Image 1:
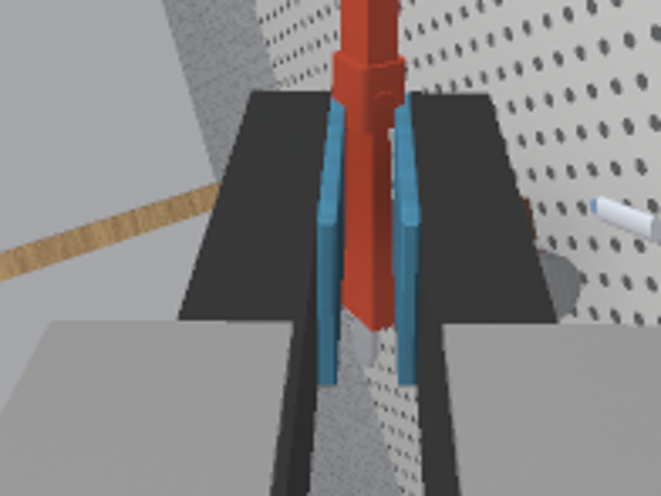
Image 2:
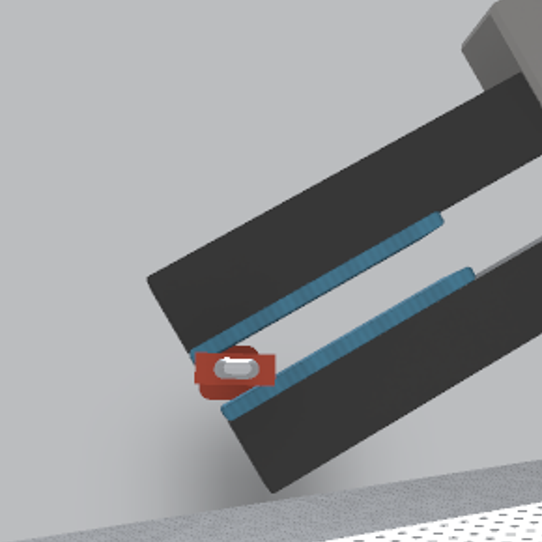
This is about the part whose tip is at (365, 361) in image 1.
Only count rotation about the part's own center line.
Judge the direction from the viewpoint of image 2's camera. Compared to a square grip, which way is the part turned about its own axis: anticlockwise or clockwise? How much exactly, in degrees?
32 degrees clockwise
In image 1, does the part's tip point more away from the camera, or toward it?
Away
